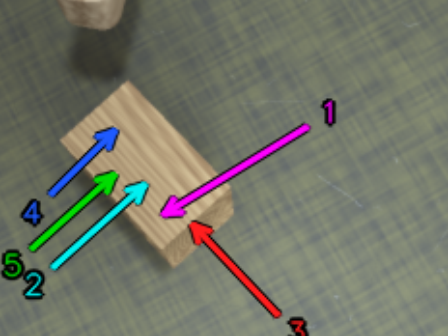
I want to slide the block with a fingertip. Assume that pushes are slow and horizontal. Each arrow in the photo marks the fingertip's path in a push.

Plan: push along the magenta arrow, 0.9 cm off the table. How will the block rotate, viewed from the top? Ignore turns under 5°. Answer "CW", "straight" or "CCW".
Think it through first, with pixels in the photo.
The push goes from (306, 127) to (164, 213).
In the photo, it goes mostly left.
The center of mass is at (152, 179). Projected to the push's height, it's at (154, 185).
The push's line passes below the center of mass.
Pushing left, below the center of mass, turns it clockwise.
Answer: CW
